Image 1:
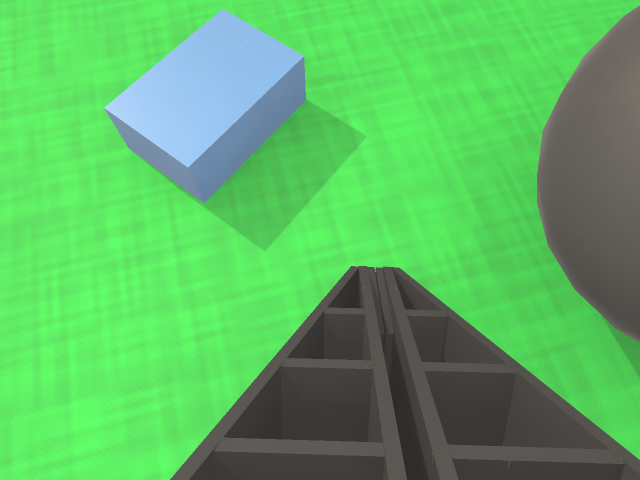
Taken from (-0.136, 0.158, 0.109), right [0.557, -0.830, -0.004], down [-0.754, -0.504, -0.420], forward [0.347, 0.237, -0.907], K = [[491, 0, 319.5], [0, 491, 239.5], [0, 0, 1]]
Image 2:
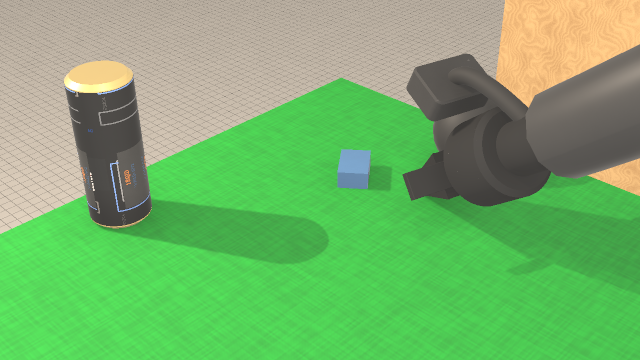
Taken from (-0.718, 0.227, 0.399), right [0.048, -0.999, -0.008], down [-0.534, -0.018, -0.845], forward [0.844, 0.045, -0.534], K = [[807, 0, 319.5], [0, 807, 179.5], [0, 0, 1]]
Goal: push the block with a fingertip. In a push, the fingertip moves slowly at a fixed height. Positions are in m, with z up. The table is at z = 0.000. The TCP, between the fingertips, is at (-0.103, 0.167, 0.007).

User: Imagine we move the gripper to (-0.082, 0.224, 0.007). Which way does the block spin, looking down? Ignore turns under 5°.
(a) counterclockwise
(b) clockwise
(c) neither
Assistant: c

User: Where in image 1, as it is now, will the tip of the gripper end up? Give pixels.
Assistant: (227, 120)

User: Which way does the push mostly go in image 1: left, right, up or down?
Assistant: up

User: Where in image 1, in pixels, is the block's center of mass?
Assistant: (213, 103)
